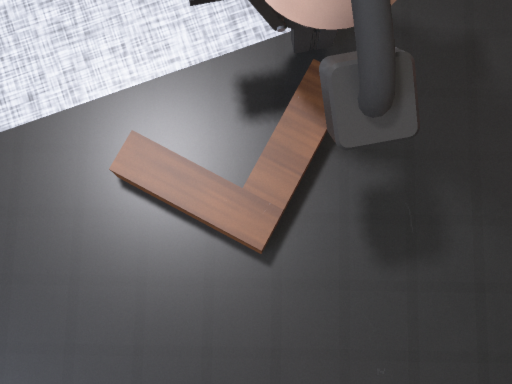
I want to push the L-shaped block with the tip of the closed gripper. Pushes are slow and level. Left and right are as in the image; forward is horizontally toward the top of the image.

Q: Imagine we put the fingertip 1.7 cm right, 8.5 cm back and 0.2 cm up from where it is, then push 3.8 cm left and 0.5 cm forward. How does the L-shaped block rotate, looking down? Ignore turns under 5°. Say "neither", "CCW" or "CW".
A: neither
